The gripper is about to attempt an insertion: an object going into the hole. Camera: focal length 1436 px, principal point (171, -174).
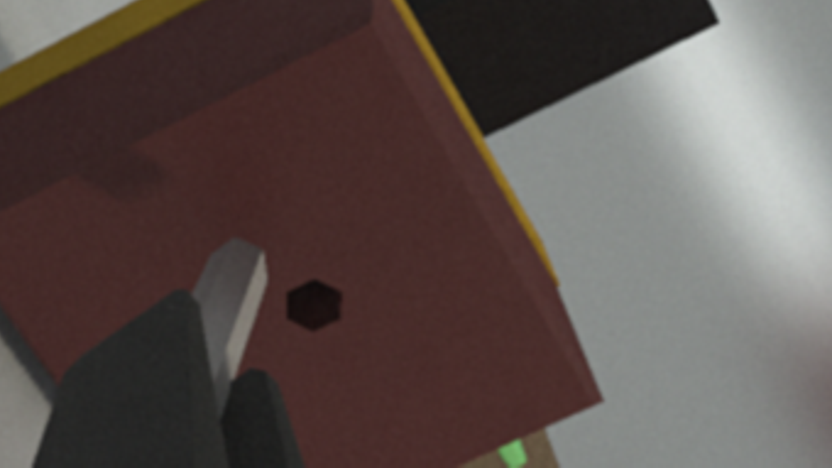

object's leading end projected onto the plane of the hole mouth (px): (237, 240)
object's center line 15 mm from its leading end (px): (223, 306)
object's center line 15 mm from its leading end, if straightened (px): (245, 347)
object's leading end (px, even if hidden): (239, 266)
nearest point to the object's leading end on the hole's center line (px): (317, 332)
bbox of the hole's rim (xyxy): [285, 279, 342, 330]
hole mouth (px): (313, 305)
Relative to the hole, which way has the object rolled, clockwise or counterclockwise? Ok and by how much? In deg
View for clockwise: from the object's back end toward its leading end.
10° counterclockwise
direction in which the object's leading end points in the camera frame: [0.17, 0.00, 0.99]
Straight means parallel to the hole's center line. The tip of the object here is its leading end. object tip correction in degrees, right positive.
-8
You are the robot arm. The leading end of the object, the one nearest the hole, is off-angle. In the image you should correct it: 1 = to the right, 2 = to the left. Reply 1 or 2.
2
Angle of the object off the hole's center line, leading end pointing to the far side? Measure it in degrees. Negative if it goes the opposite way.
+20
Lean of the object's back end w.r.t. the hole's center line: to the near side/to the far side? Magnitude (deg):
20° to the near side
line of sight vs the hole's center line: 37°
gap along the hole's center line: 5.2 mm
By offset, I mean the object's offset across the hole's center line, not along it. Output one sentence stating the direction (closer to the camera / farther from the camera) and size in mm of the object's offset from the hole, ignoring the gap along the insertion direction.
The object is 10.7 mm closer to the camera.
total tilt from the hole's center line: 21°
